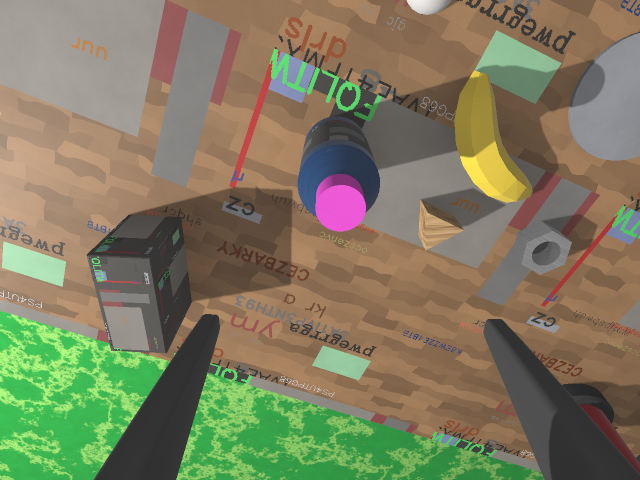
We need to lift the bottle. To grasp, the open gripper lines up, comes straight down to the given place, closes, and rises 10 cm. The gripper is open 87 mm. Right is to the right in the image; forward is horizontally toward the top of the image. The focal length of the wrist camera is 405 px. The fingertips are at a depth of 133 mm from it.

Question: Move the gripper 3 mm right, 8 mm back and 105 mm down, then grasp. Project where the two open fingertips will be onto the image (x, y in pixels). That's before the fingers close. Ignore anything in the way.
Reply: [268, 214] and [422, 216]

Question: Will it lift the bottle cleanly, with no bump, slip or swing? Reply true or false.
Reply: true

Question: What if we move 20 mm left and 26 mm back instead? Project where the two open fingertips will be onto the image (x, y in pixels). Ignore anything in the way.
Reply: [171, 378] and [413, 382]

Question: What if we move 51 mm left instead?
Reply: [64, 320] and [327, 325]
